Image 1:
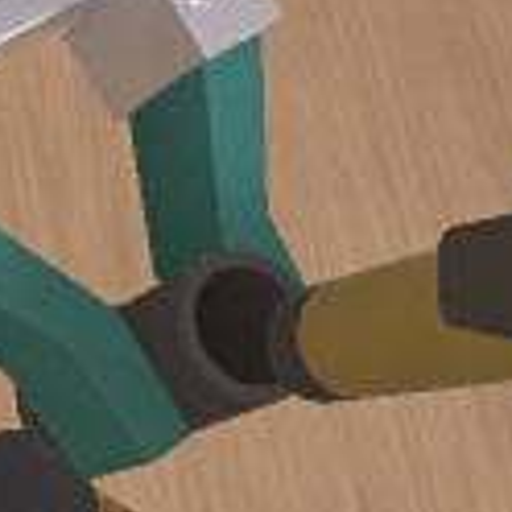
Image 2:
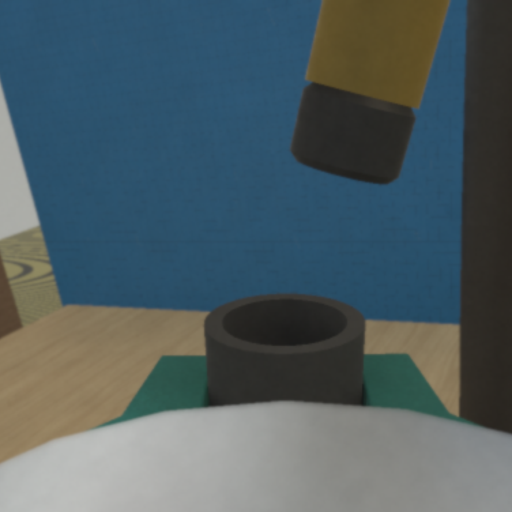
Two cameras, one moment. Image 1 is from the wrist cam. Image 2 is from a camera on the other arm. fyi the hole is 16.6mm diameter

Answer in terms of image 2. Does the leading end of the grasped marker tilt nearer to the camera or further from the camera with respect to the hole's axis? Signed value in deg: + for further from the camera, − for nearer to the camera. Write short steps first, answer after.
If it were straight, the grasped marker would be seen about 80° from end-on
It's seen about 84° from end-on
Its rear end leans 84 - 80 = 4° further from the camera, so its leading end points nearer to the camera
Final answer: -4
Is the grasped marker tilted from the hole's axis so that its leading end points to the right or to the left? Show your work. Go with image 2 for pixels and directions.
Leading end at (342, 171)
10 mm back along its center line: (364, 85)
If it were straight, that would be at (345, 82)
The difference has a component of 19.4 px to the right
At about 8.47 px/mm, that's 19.4 / 8.47 = 2.3 mm
Its rear end leans asin(2.3 / 10) = 13° that way, so its leading end points to the left
Final answer: left
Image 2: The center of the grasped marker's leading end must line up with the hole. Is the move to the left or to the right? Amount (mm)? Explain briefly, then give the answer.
Leading end at (342, 171), hole at (284, 320)
Gap along the axis ≈ 18.1 mm
Pushed straight in, it lands at (338, 308)
Its miss has a component of 53.3 px to the right
Scale that way ≈ 7.42 px/mm
Offset = 53.3 / 7.42 = 7.2 mm
Final answer: left, 7.2 mm
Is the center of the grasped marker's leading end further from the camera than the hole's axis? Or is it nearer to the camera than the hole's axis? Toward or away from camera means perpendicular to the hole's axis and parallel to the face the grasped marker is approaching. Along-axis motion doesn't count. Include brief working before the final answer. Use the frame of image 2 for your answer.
Image 2: leading end at (342, 171), hole at (284, 320)
Image 1: leading end at (317, 345), hole at (249, 325)
Let g be the gap along the axis, d the offset away from image 2's camera, and s the offset to the right in image 2
s ≈ 7.2 mm
In image 2 it looks 18.5 mm out along the axis: 0.93 g + 0.37 d - 0.02 s = 18.5
In image 1 it looks 5.4 mm across the axis (down is positive): 0.99 d + 0.1 s = 5.4
Solving: g = 18.2 mm, d = 4.7 mm
Final answer: further
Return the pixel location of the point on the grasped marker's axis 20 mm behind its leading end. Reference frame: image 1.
(410, 326)
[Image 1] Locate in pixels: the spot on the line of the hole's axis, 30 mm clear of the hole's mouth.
(402, 255)
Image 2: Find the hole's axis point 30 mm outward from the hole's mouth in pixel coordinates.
(282, 67)
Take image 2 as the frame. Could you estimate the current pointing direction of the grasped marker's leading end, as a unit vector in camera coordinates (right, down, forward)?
[-0.23, 0.87, 0.43]
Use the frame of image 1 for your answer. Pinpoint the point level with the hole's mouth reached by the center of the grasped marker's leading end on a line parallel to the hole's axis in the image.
(230, 380)
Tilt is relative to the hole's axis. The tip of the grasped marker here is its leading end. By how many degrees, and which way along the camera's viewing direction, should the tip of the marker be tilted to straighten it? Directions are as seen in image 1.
13° toward the camera
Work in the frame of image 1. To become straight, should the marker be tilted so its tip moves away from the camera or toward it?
It should be tilted so its tip moves toward the camera.
